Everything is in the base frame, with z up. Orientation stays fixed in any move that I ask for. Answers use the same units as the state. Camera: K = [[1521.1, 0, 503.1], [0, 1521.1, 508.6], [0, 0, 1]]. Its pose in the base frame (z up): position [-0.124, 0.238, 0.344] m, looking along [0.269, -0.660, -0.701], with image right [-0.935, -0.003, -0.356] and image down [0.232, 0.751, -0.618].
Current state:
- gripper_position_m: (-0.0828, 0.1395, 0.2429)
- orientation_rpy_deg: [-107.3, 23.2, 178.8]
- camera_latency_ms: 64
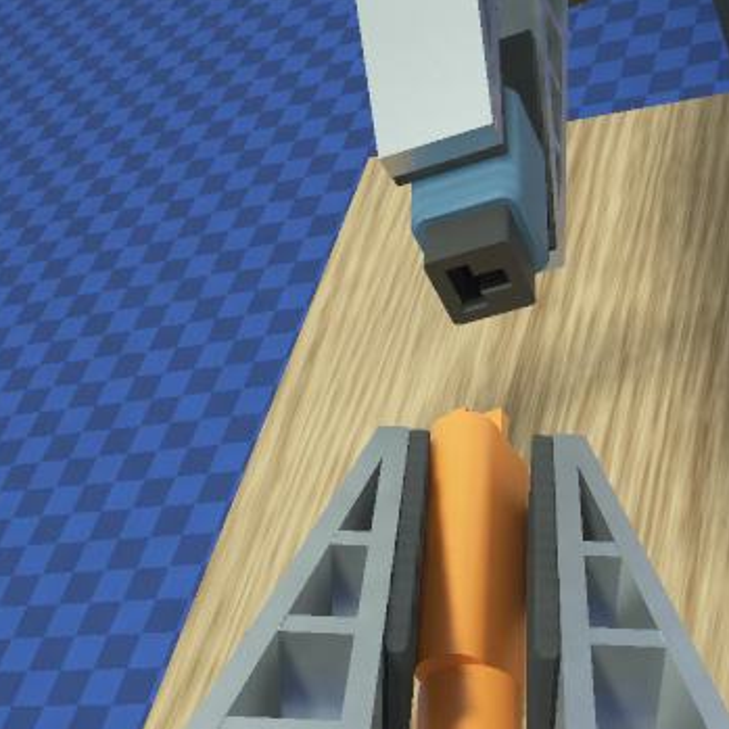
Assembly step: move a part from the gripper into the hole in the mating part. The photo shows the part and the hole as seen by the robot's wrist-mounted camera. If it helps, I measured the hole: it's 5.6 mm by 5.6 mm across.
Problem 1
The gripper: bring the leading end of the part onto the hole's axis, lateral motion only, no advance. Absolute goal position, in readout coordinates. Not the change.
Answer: (-0.0849, 0.1398, 0.2488)

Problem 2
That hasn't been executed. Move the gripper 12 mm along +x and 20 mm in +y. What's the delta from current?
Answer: (0.0120, 0.0200, 0.0000)

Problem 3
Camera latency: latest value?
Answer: 64 ms
